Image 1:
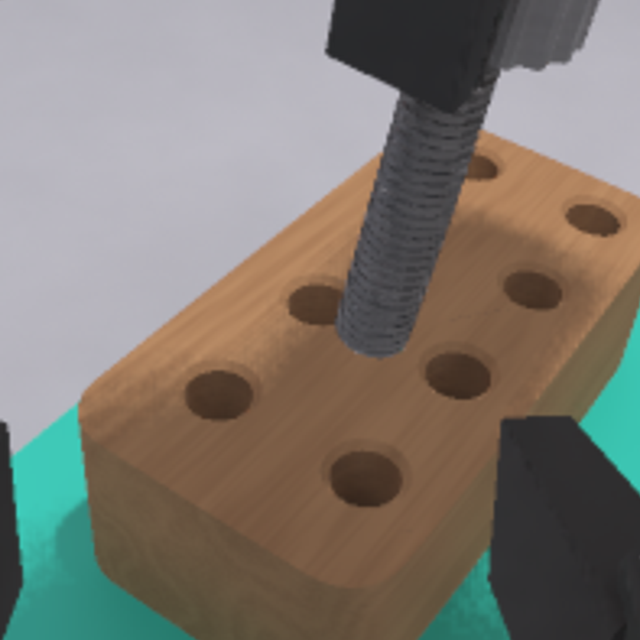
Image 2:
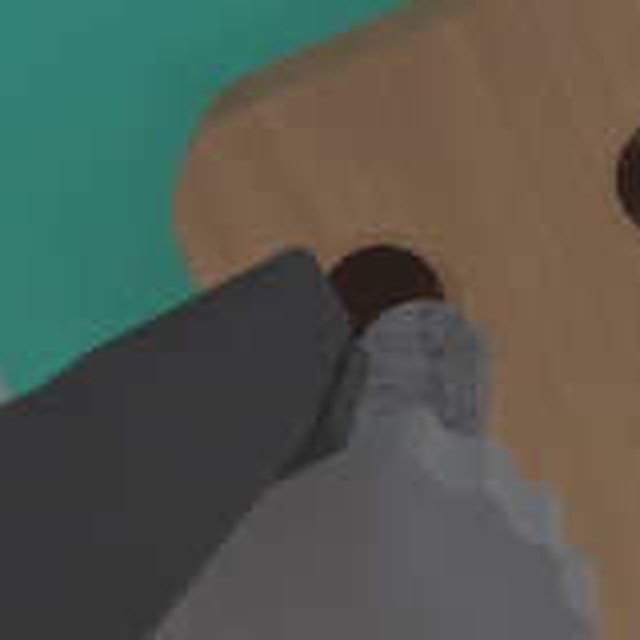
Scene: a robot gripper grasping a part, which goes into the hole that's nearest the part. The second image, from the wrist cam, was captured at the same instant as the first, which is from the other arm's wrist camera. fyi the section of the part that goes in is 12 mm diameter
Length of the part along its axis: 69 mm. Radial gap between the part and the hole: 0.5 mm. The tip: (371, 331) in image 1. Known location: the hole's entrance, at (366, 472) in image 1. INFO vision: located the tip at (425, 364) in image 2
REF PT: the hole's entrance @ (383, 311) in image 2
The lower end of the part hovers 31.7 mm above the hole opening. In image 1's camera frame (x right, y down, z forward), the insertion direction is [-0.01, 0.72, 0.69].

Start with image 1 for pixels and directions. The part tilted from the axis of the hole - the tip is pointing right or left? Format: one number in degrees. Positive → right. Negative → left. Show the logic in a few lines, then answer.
Tip at (371, 331)
30 mm back along its center line: (418, 182)
If it were straight, that would be at (392, 170)
The difference has a component of 27.7 px right
At about 7.27 px/mm, that's 27.7 / 7.27 = 3.8 mm
Its tail end leans asin(3.8 / 30) = 7° that way, so its tip points left
Answer: -7
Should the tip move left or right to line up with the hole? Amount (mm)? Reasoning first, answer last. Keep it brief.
Tip at (371, 331), hole at (366, 472)
Gap along the axis ≈ 31.7 mm
Pushed straight in, it lands at (353, 466)
Its miss has a component of 14.3 px left
Scale that way ≈ 5.73 px/mm
Offset = 14.3 / 5.73 = 2.5 mm
Answer: Right, 2.5 mm
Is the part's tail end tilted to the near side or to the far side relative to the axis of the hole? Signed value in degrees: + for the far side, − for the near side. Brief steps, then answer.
If it were straight, the part would be seen about 48° from end-on
It's seen about 46° from end-on
Its tail end leans 48 - 46 = 2° to the near side, so its tip points to the far side
Answer: -2
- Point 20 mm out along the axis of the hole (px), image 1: (379, 391)
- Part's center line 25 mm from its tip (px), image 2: (405, 453)
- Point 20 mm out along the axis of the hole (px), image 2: (392, 352)
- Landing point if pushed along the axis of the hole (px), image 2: (406, 298)
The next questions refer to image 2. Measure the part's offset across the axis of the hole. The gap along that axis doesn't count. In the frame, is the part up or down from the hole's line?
It's up from the line in the frame.
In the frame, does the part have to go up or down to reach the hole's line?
It has to go down in the frame.
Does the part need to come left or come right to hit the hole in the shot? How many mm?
Left, 2.3 mm
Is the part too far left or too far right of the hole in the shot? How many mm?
Right, 2.3 mm
